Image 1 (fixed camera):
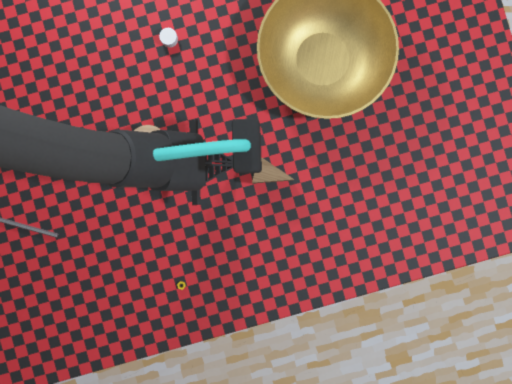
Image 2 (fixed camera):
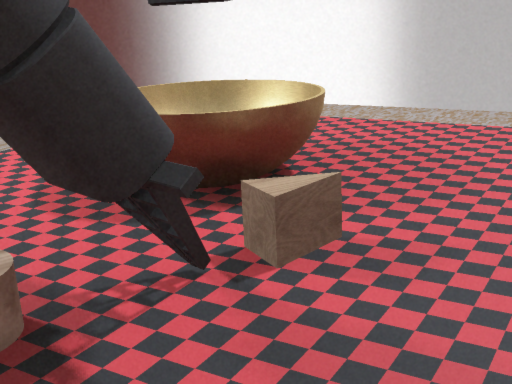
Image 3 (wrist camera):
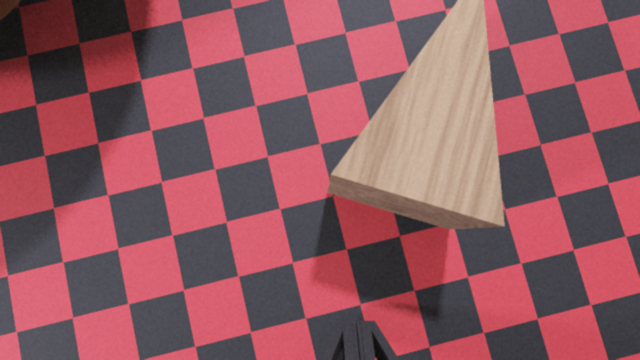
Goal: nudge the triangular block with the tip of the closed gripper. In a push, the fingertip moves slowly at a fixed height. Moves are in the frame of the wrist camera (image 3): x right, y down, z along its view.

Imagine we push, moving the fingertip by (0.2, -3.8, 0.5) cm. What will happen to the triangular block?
It slides, and turns clockwise by about 10° (seen from above).
